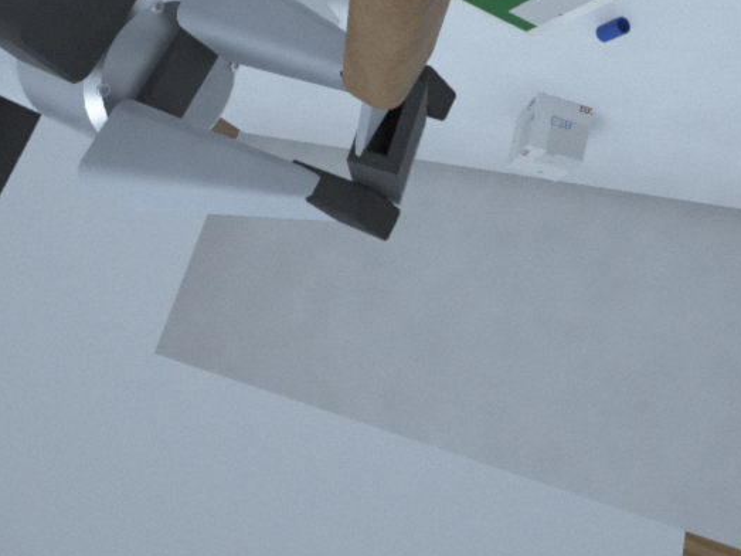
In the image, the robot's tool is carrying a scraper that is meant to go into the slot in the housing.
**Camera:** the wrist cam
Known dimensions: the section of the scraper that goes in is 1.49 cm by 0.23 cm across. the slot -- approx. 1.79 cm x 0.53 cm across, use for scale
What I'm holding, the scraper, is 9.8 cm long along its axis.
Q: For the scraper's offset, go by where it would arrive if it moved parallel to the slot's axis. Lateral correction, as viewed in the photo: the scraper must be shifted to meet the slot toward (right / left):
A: Right

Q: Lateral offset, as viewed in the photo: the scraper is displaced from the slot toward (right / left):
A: Left

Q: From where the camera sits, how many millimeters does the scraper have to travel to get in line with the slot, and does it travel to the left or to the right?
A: 3.9 mm, to the right

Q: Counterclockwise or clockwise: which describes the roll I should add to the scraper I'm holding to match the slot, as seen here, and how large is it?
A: Counterclockwise, 12°.

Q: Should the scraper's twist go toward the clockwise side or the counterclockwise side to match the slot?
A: counterclockwise

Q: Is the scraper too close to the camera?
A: Yes.

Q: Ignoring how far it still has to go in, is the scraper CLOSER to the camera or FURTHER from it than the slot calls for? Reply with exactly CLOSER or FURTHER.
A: CLOSER

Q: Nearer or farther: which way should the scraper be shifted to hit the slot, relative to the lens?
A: Farther

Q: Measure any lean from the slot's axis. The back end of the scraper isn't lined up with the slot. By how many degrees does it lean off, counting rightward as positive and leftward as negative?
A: +7°
